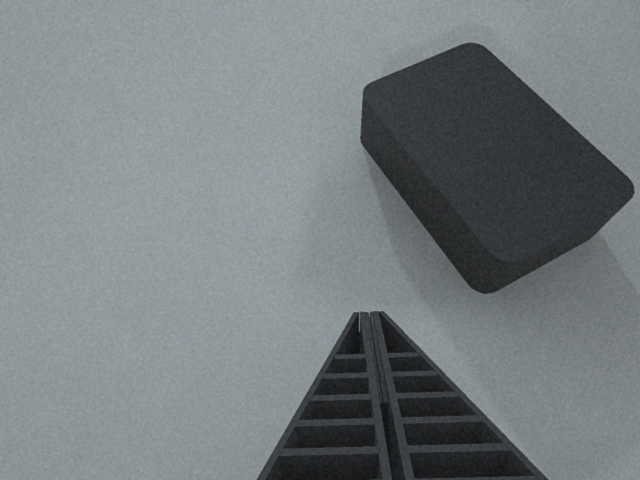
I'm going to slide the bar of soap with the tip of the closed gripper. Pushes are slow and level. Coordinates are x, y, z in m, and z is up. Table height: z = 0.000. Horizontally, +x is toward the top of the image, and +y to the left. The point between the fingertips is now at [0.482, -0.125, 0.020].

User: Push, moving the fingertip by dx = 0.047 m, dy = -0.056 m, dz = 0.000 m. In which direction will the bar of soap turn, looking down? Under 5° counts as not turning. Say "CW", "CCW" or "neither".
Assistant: CCW

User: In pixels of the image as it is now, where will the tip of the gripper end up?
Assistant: [526, 198]

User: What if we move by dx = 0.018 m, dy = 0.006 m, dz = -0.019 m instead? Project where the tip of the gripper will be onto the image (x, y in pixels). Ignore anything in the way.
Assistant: [344, 301]

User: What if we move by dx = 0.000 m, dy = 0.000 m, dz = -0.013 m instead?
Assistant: [366, 347]

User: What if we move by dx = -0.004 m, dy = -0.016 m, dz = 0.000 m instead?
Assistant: [424, 347]

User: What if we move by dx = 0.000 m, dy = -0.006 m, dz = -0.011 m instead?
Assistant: [385, 345]

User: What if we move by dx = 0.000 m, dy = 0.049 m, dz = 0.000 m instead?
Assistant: [203, 337]

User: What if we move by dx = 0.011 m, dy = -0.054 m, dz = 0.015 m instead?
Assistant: [567, 278]
